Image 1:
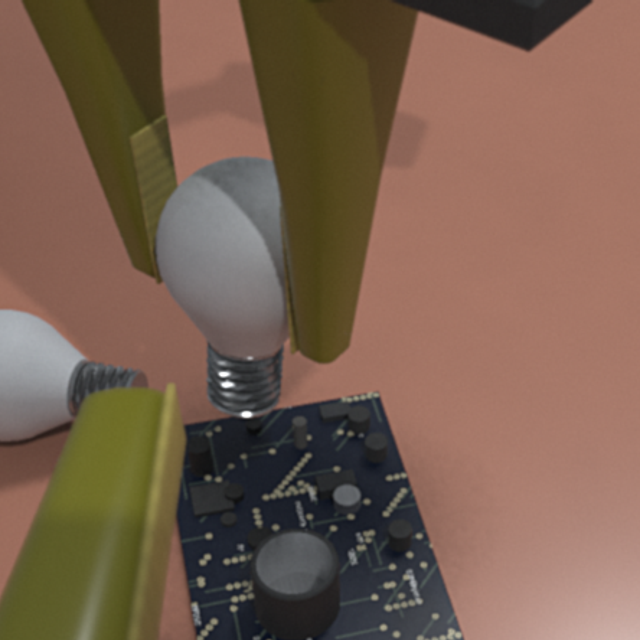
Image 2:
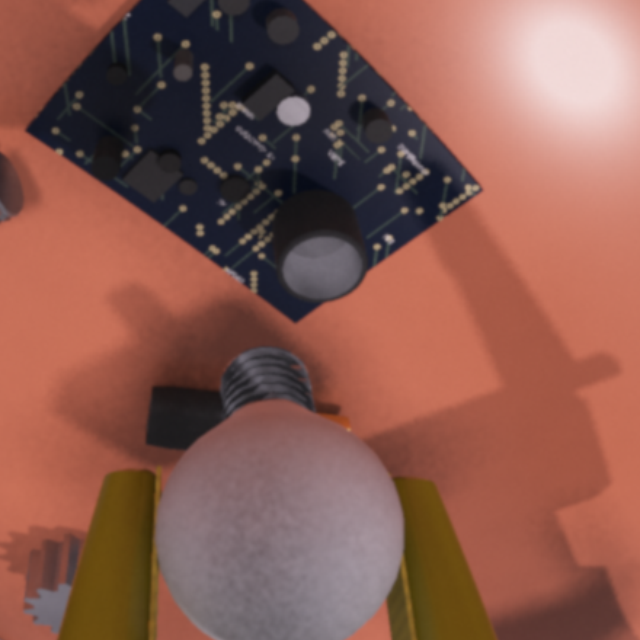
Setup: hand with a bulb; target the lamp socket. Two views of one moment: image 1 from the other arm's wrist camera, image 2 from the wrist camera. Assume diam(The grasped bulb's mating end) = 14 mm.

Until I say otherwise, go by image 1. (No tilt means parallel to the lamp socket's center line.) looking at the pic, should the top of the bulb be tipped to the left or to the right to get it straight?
left

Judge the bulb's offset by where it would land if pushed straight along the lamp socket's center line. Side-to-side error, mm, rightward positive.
-6.5 mm

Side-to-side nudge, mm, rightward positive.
6.5 mm

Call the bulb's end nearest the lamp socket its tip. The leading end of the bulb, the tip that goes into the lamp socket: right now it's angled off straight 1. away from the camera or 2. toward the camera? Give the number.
2

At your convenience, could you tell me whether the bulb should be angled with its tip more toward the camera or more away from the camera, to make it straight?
Away

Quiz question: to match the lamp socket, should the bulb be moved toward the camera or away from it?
Toward it

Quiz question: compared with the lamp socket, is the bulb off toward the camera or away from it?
Away from it

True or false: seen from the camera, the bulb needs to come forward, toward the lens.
True
